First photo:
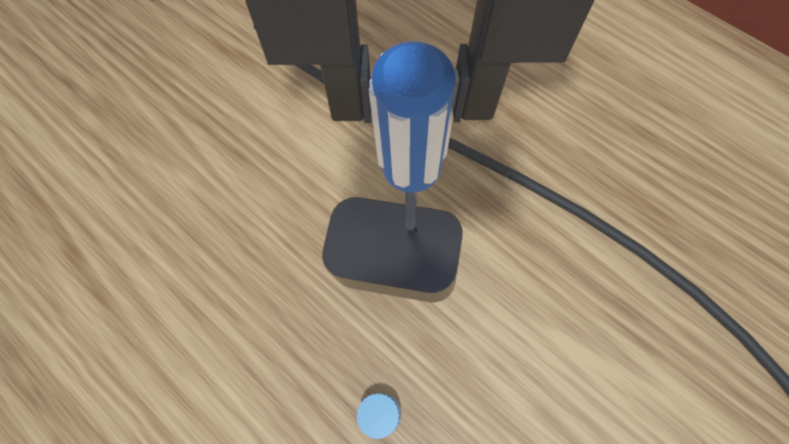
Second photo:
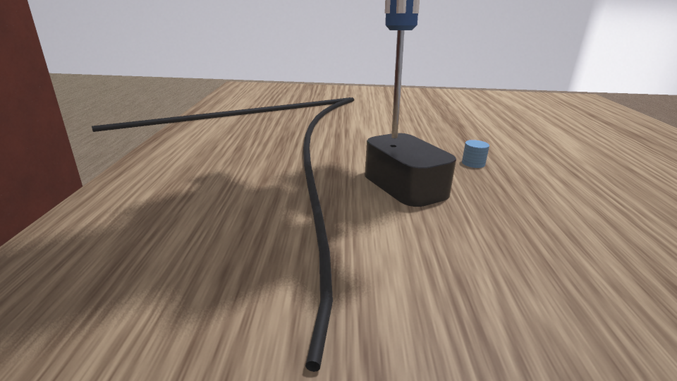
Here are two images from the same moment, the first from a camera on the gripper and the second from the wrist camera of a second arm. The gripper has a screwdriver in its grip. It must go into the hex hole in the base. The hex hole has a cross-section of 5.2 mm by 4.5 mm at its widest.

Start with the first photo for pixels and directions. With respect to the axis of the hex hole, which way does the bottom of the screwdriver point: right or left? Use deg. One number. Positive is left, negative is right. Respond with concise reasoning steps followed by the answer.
Bottom at [410, 226]
50 mm back along its center line: [411, 190]
If it were straight, that would be at [403, 188]
The difference has a component of 7.5 px right
At about 2.55 px/mm, that's 7.5 / 2.55 = 2.9 mm
Its back end leans asin(2.9 / 50) = 3° that way, so its bottom points left
Answer: 3
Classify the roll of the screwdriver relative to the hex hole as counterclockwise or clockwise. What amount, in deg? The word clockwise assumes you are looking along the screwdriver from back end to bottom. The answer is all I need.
12° counterclockwise
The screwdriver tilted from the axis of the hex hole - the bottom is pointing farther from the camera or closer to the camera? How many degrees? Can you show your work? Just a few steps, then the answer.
If it were straight, the screwdriver would be seen about 17° from end-on
It's seen about 16° from end-on
Its back end leans 17 - 16 = 1° closer to the camera, so its bottom points farther from the camera
Answer: 1° farther
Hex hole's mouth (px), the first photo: [412, 230]
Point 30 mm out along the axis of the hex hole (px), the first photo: [409, 210]
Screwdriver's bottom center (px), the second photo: [394, 137]
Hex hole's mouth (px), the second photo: [393, 146]
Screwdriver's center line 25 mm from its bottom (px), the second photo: [396, 103]
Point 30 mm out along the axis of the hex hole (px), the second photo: [397, 105]
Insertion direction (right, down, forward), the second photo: [-0.03, 0.89, 0.45]
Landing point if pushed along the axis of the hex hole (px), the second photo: [393, 146]
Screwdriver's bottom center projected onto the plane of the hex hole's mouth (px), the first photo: [411, 229]
